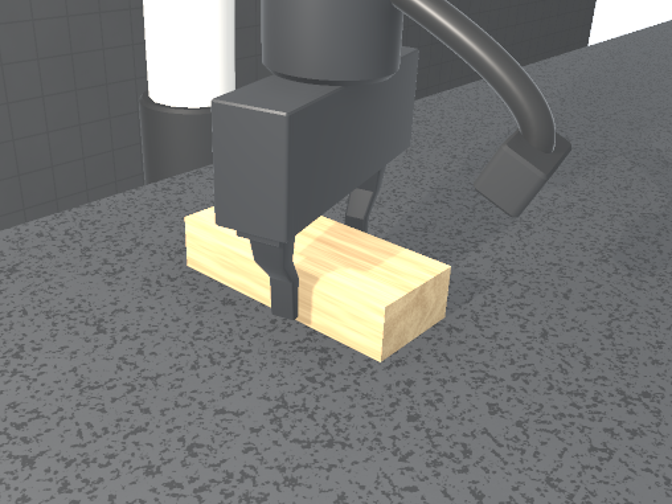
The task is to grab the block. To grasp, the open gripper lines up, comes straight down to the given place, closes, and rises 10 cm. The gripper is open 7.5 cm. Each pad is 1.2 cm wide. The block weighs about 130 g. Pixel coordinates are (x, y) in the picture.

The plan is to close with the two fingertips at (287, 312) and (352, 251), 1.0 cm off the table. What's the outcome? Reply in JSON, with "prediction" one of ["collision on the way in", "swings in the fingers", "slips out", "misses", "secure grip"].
{"prediction": "secure grip"}
